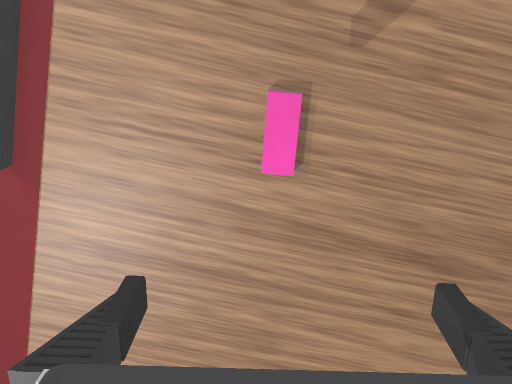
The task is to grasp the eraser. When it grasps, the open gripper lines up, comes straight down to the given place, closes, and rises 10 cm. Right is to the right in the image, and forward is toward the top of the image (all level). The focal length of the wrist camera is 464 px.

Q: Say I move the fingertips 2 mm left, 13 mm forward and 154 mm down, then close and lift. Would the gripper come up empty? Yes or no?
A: No

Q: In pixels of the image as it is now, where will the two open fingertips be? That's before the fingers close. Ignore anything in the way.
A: [198, 157] and [355, 160]

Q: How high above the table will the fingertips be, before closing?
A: 7 mm

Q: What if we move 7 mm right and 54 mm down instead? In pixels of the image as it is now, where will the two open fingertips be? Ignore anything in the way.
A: [188, 233] and [409, 238]

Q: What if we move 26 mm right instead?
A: [215, 293] and [502, 300]

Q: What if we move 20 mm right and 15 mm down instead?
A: [204, 273] and [470, 279]
